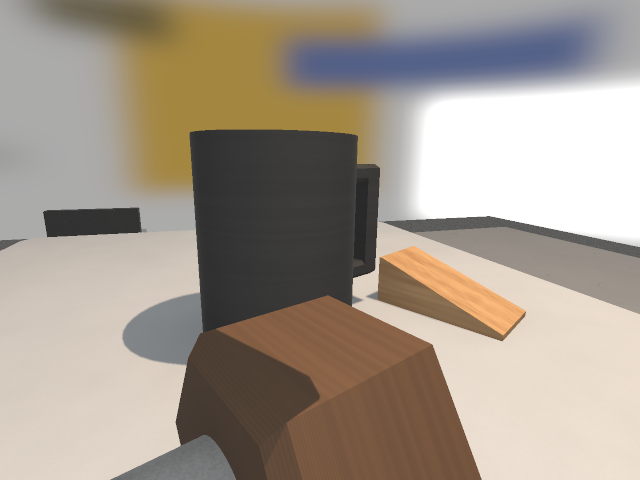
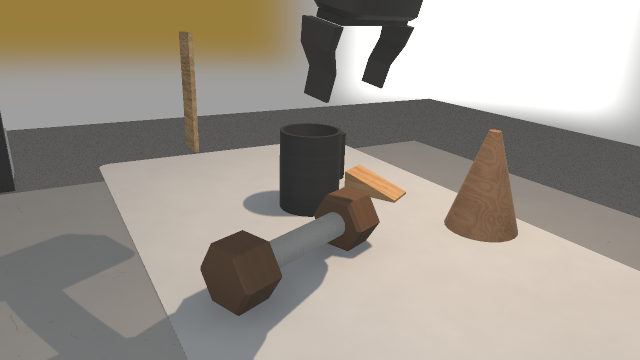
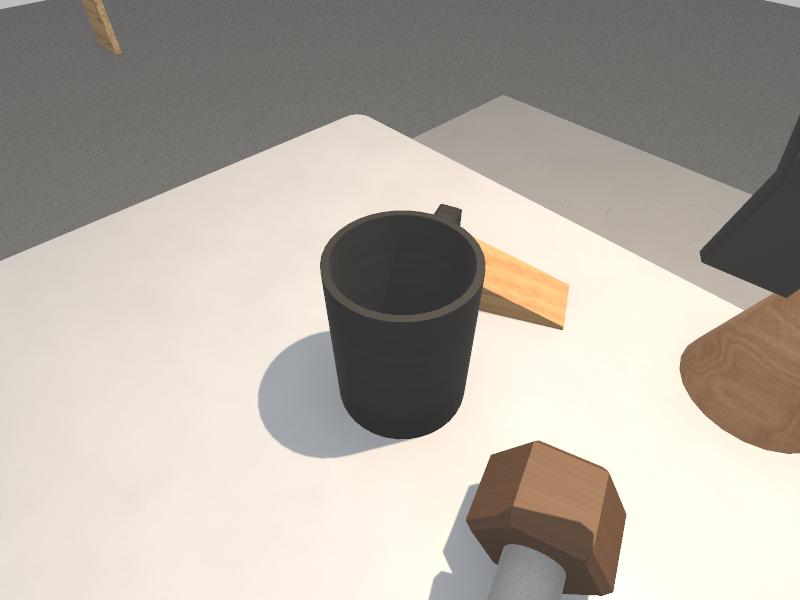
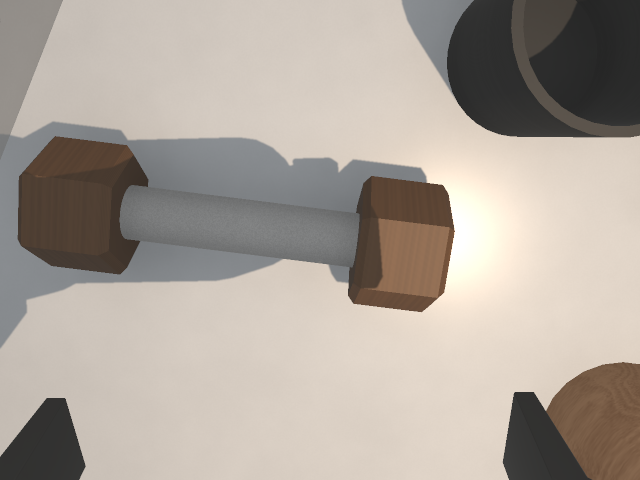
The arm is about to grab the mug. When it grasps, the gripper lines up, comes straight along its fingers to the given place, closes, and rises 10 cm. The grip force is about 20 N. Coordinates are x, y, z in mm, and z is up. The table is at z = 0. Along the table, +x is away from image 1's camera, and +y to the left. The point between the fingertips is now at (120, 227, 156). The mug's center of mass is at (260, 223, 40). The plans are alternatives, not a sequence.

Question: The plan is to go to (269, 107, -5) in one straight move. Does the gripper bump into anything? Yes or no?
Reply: Yes

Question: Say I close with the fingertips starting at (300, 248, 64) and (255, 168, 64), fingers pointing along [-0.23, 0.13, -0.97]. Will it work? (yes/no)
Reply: yes

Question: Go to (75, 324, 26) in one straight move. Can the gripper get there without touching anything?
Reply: No
